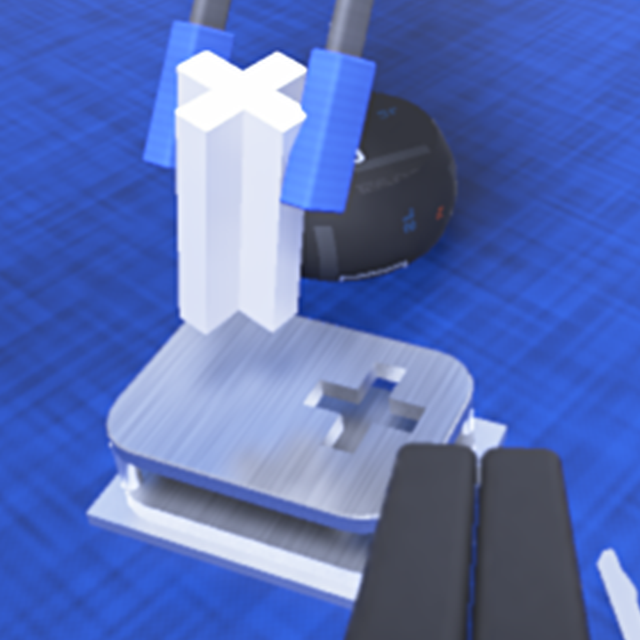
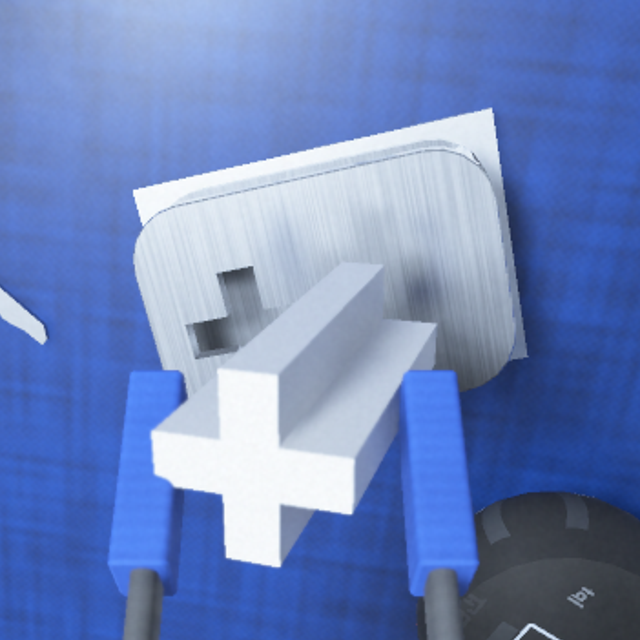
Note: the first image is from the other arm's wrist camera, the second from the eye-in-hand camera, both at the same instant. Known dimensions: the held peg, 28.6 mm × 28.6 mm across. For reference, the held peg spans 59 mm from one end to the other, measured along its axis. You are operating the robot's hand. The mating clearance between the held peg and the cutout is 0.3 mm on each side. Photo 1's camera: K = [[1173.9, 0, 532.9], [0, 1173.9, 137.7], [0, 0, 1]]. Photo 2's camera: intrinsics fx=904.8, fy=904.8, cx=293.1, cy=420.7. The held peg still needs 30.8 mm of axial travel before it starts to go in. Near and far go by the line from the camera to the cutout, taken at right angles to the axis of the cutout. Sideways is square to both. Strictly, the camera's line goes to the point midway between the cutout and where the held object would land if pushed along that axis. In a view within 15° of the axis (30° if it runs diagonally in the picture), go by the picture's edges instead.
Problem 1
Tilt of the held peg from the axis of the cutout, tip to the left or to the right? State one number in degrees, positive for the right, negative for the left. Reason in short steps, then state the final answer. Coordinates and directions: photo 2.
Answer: Tip at [361, 337]
50 mm back along its center line: [273, 443]
If it were straight, that would be at [341, 442]
The difference has a component of 62.4 px to the left
At about 7.04 px/mm, that's 62.4 / 7.04 = 8.9 mm
Its back end leans asin(8.9 / 50) = 10° that way, so its tip points to the right
=> 10
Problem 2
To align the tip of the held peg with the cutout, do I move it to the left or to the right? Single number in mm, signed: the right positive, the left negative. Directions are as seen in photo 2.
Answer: -22.1
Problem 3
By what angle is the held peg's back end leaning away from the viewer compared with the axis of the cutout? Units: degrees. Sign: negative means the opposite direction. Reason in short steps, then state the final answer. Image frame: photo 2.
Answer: Tip at [361, 337]
50 mm back along its center line: [273, 443]
If it were straight, that would be at [341, 442]
The difference has a component of 29.2 px away from the viewer
At about 6.41 px/mm, that's 29.2 / 6.41 = 4.6 mm
Its back end leans asin(4.6 / 50) = 5° that way, so its tip points toward the viewer
=> 5
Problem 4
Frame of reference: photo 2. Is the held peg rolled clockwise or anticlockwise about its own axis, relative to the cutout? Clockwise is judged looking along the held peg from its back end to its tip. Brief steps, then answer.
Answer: Across its tip, its midline runs from [290, 329] to [435, 344]
Matched to the cutout, that would run from [292, 345] to [434, 327]
So it's rolled about 13° clockwise
=> clockwise
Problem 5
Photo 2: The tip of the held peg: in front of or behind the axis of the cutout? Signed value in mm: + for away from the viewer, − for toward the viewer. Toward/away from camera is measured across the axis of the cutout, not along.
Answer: -18.1
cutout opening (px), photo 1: [364, 405]
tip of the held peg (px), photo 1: [238, 291]
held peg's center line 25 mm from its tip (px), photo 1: [240, 213]
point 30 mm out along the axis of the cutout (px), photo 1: [353, 313]
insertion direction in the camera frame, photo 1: [0.01, 0.83, 0.55]
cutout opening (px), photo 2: [250, 330]
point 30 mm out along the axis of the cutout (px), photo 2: [224, 374]
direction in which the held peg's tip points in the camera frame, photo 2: [0.32, -0.39, 0.87]
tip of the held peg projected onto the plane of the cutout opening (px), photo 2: [369, 295]
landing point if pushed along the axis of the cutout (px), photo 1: [256, 385]
